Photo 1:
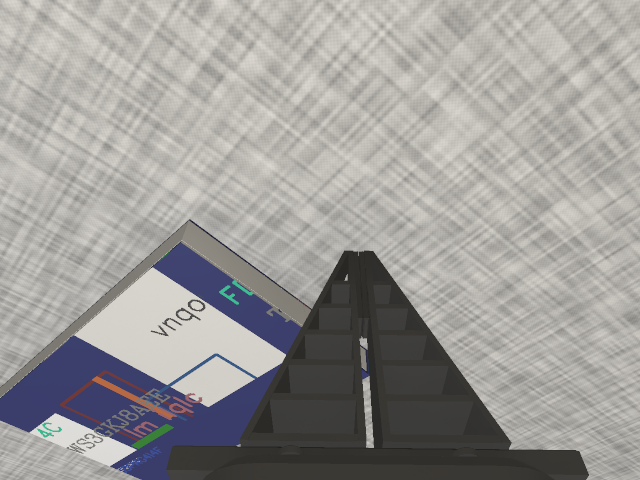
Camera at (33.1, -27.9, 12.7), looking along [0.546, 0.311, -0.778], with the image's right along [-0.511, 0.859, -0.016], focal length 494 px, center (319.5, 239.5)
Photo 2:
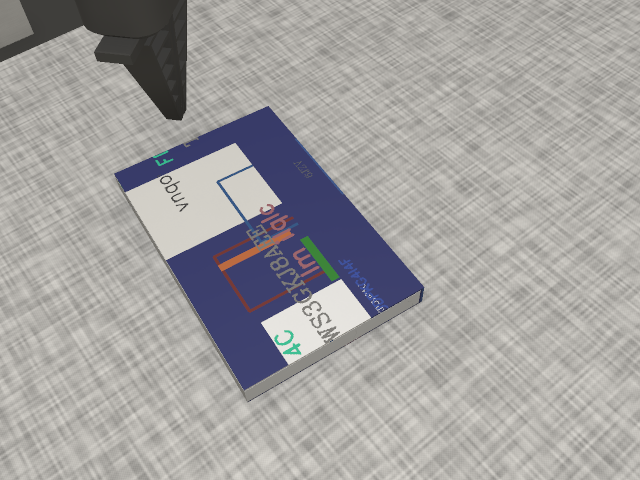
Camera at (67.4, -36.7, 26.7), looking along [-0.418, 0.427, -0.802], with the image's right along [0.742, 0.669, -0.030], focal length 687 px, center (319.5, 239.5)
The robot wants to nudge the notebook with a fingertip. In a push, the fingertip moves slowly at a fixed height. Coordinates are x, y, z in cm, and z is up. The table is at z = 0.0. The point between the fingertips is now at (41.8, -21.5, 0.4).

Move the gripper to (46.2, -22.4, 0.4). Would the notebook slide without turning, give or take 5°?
Yes.

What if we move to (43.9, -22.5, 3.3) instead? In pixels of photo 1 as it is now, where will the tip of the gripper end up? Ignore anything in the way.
(294, 354)

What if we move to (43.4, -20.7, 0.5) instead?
(350, 298)
